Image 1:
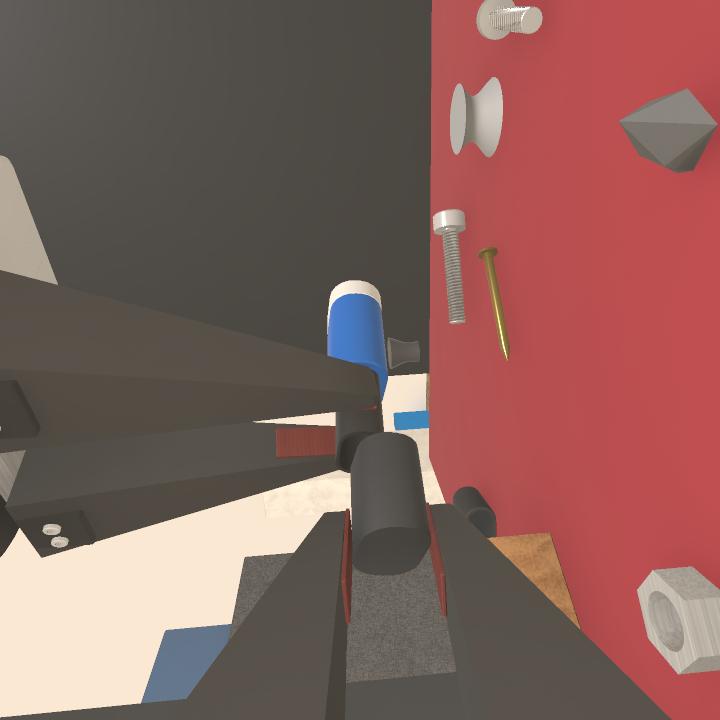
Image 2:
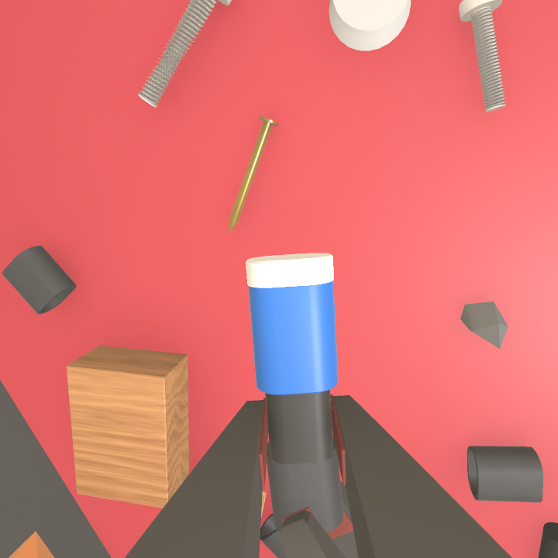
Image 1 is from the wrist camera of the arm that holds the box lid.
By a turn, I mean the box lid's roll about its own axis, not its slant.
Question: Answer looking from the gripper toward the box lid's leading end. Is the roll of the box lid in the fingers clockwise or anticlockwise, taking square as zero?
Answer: Clockwise
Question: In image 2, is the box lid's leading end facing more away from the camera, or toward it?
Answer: Toward
